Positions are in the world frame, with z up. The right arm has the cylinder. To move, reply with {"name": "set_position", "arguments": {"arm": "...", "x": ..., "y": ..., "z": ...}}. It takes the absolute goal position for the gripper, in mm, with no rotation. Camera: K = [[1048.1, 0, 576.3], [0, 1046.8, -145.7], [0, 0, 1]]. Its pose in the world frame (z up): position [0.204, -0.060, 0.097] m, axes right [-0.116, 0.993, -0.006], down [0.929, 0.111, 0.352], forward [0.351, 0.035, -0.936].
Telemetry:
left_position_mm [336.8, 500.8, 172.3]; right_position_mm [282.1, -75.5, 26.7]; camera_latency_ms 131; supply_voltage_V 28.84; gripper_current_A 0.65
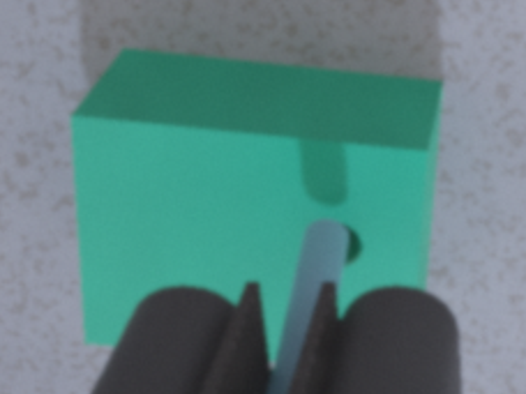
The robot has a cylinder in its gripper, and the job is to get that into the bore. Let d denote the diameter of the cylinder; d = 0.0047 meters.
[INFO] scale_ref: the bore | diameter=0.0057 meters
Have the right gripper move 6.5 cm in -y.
{"name": "set_position", "arguments": {"arm": "right", "x": 282.1, "y": -140.5, "z": 26.7}}
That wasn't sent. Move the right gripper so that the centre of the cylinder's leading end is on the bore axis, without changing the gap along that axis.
{"name": "set_position", "arguments": {"arm": "right", "x": 285.0, "y": -74.9, "z": 26.7}}
